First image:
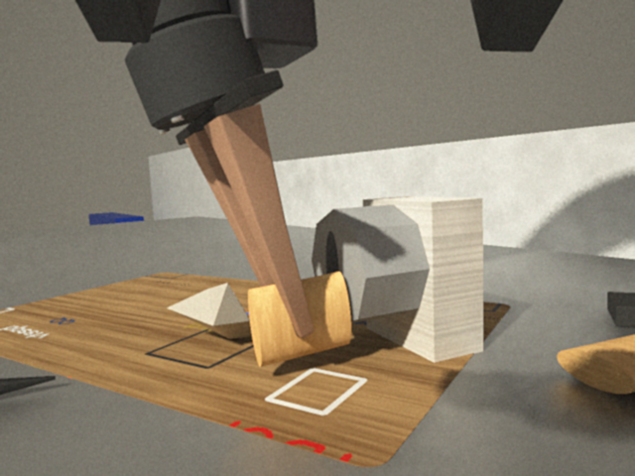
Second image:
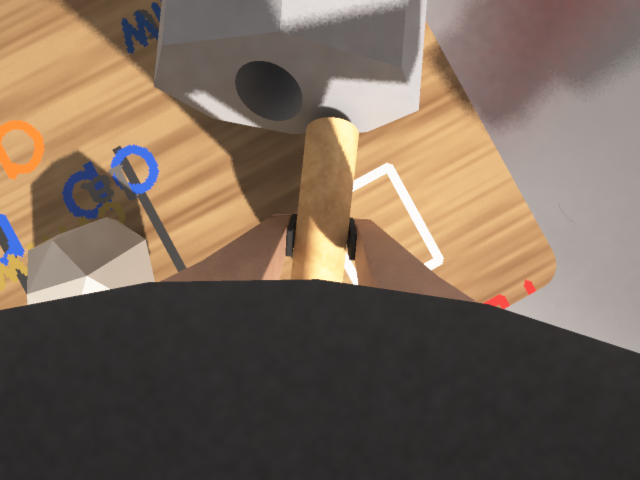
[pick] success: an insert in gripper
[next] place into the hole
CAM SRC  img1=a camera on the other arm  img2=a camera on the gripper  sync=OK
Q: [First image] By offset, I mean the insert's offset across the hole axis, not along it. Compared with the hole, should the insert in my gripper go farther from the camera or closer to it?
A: It should go farther from the camera.
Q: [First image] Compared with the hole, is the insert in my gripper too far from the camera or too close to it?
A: It's too close to the camera.
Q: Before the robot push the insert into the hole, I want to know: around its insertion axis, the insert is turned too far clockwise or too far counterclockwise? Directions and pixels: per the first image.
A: Too far counterclockwise
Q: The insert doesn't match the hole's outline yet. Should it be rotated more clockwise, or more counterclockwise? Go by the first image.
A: It should be rotated more clockwise.
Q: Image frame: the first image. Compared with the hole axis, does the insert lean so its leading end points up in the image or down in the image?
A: Up
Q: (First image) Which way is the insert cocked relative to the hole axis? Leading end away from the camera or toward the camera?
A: Toward
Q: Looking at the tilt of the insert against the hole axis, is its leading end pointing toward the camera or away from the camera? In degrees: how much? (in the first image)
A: Toward, 2.2°
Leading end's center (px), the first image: (343, 308)
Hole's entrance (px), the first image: (332, 266)
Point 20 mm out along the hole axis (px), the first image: (298, 271)
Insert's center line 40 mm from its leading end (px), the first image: (269, 324)
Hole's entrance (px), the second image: (270, 96)
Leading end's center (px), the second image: (332, 134)
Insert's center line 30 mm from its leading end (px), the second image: (321, 239)
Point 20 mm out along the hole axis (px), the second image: (263, 179)
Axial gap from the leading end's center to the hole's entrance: 2.5 mm
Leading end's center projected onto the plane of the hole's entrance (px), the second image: (333, 125)
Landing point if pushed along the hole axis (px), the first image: (347, 307)
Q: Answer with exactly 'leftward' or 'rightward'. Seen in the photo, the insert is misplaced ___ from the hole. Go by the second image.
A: rightward
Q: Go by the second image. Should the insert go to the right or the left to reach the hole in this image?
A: The left
